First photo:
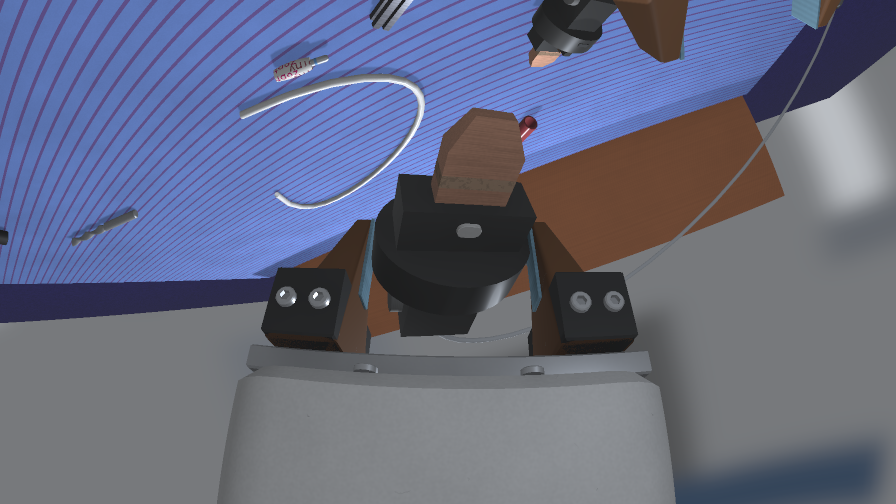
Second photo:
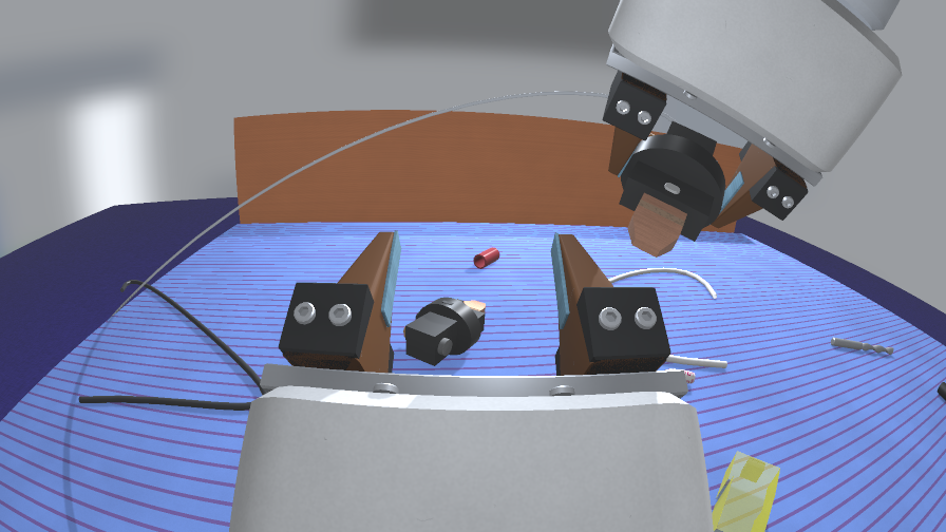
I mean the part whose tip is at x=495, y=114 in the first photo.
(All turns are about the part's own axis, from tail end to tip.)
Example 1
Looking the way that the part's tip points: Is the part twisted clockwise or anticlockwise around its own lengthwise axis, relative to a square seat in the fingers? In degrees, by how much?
Clockwise, 11°

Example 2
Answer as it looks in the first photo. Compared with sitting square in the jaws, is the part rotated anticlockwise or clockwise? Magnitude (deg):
Anticlockwise, 11°

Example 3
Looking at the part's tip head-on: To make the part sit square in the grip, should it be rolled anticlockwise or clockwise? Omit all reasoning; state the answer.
Clockwise
